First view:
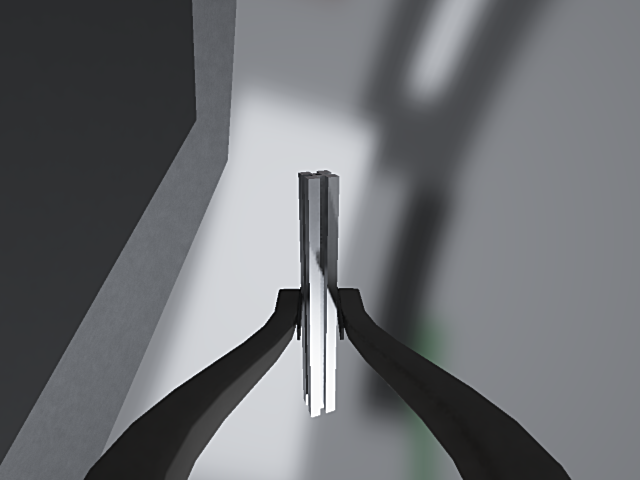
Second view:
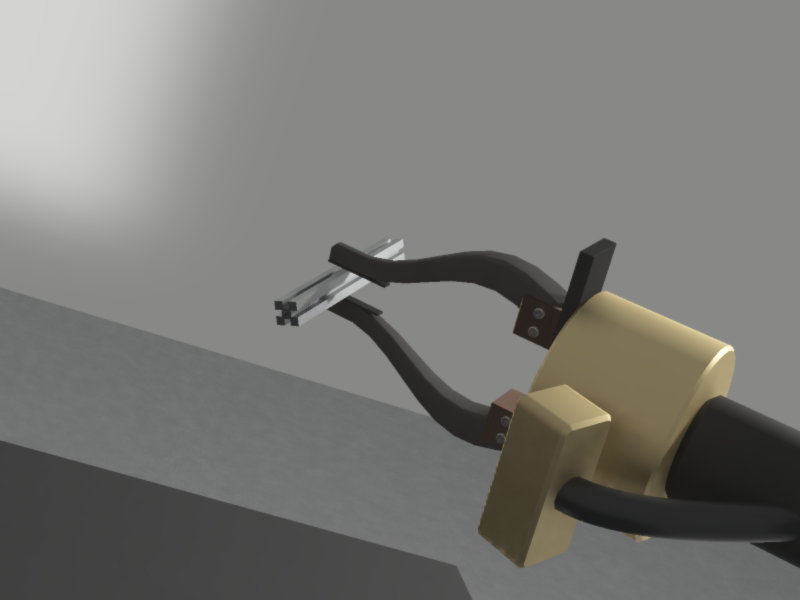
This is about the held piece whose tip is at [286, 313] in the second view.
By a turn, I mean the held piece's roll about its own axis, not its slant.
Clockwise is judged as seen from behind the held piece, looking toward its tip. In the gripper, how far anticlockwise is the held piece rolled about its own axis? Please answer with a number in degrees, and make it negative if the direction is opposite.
-20
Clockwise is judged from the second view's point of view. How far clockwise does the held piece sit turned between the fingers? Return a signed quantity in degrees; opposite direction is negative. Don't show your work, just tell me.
-20
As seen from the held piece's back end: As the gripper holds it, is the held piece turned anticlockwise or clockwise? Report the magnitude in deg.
clockwise, 20°
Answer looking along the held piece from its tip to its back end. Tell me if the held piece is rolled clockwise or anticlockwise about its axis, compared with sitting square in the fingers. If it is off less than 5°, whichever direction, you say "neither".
anticlockwise
